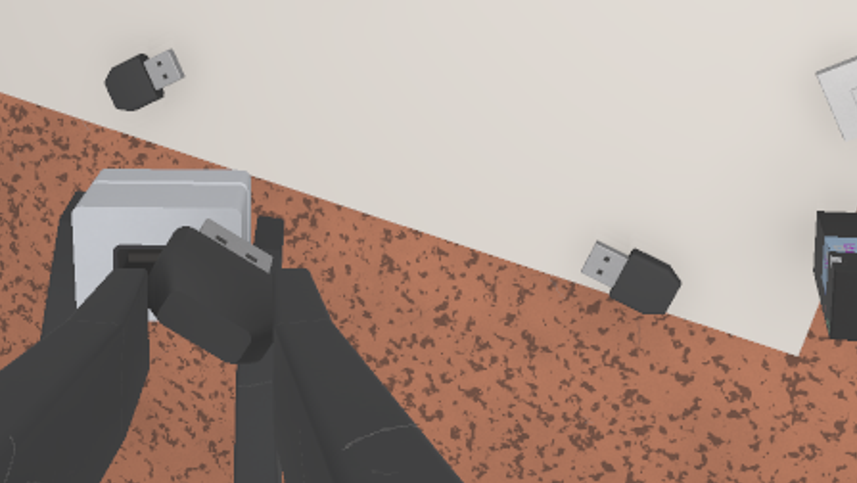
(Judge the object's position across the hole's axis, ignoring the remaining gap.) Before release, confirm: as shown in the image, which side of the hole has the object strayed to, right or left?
Right
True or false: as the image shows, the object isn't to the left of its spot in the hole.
True
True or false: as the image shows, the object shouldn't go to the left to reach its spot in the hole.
False
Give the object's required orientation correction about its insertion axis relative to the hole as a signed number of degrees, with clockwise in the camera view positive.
-31.3°
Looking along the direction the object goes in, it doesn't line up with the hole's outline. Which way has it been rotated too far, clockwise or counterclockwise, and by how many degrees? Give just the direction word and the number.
clockwise 31.3
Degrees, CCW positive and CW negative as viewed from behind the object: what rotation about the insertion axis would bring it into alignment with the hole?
31.3°
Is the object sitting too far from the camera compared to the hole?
No
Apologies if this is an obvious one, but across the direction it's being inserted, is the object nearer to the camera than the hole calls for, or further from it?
nearer
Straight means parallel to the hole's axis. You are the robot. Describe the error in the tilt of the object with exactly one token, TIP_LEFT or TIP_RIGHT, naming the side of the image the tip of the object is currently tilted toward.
TIP_RIGHT
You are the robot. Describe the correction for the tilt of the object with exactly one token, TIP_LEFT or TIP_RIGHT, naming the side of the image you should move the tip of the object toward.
TIP_LEFT
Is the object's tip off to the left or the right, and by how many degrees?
The right, 2.4°
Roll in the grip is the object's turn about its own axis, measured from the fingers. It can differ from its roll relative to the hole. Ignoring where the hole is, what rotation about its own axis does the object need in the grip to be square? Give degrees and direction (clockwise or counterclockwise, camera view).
31.3° counterclockwise
